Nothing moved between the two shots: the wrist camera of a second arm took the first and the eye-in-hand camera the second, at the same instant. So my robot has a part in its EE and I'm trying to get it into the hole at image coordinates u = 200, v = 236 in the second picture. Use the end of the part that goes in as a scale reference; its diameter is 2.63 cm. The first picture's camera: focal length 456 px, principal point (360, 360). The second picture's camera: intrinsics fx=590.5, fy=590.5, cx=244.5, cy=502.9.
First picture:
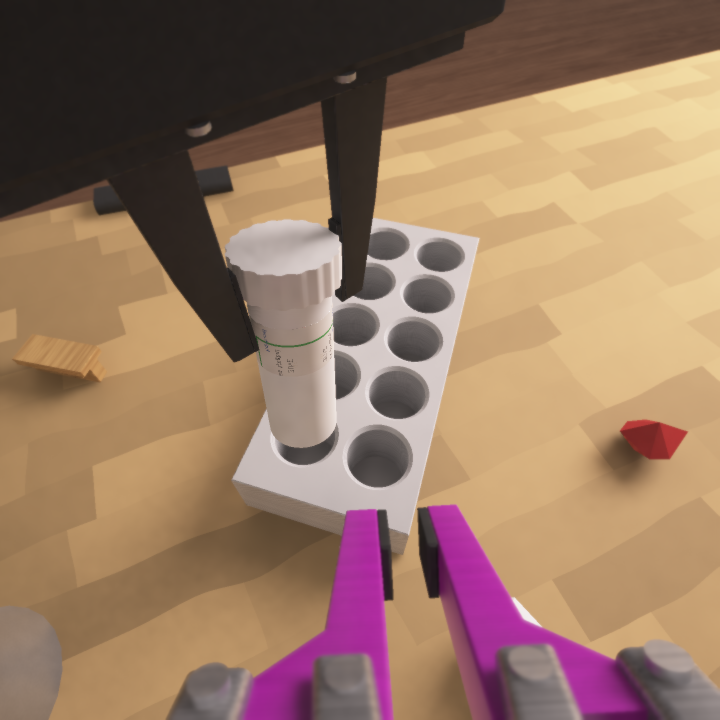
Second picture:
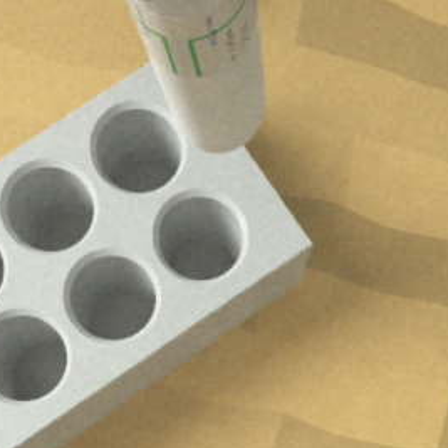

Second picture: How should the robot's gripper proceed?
Swing the part's top 7.9° to the right and 8.9° further from the camera, pivoting on its lower end. Shift the part 6.2 mm to the left and 16.3 mm nearer to the camera. Then slide it straight in.
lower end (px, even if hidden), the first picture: (303, 422)
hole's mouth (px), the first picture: (304, 435)
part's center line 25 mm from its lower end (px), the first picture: (298, 377)
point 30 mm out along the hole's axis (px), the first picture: (297, 404)
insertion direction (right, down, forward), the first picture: [0.00, 0.59, 0.81]
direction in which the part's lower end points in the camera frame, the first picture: [-0.01, 0.74, 0.67]
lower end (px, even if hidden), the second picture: (219, 104)
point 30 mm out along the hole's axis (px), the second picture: (198, 189)
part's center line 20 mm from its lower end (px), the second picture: (209, 61)
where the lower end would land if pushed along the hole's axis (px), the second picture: (217, 190)
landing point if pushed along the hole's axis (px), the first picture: (313, 466)
